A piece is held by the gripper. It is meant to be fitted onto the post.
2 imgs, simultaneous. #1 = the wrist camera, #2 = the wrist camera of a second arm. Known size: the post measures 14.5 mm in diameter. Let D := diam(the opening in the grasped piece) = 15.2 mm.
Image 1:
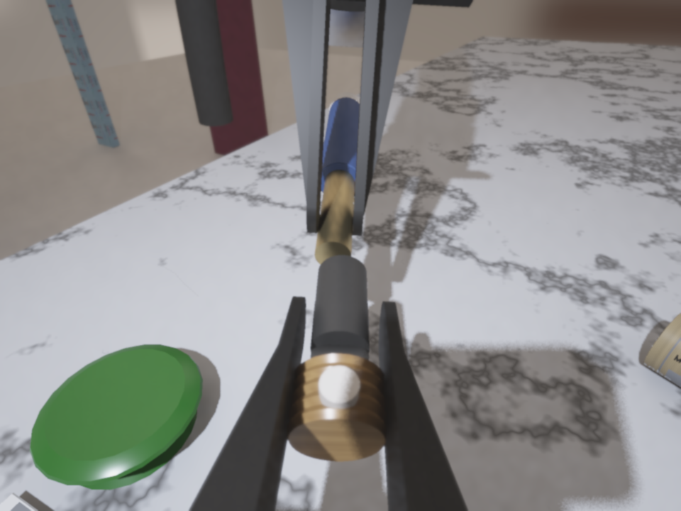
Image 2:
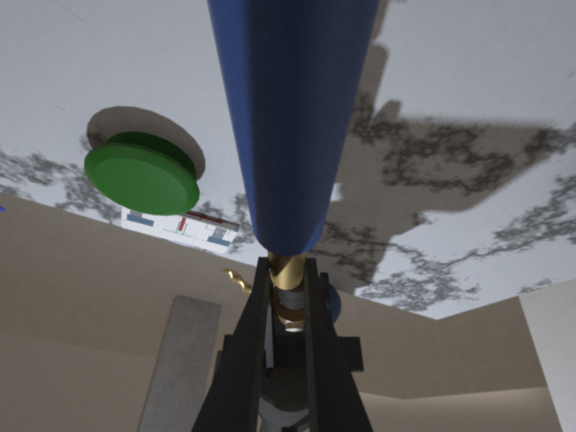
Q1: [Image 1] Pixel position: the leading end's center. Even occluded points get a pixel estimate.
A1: (342, 272)
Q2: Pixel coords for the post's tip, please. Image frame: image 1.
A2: (332, 255)
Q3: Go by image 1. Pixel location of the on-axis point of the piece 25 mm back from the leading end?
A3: (340, 325)
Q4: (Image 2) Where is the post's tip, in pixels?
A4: (286, 273)
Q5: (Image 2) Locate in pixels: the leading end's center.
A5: (295, 272)
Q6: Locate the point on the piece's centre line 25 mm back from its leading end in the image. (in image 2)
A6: (295, 287)
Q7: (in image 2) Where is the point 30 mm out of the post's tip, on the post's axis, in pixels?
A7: (286, 290)
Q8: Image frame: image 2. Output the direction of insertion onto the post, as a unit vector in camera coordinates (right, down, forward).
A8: [0.02, -0.46, -0.89]
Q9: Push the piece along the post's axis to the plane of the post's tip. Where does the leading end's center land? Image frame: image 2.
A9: (296, 268)
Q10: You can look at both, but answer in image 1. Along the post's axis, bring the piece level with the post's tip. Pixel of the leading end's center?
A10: (343, 260)
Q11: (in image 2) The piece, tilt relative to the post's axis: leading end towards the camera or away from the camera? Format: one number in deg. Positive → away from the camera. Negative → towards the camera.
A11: 1
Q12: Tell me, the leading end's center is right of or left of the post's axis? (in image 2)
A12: Right
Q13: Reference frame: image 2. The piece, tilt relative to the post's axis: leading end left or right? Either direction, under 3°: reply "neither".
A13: neither
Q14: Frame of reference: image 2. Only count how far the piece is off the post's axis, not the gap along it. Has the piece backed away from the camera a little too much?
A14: Yes
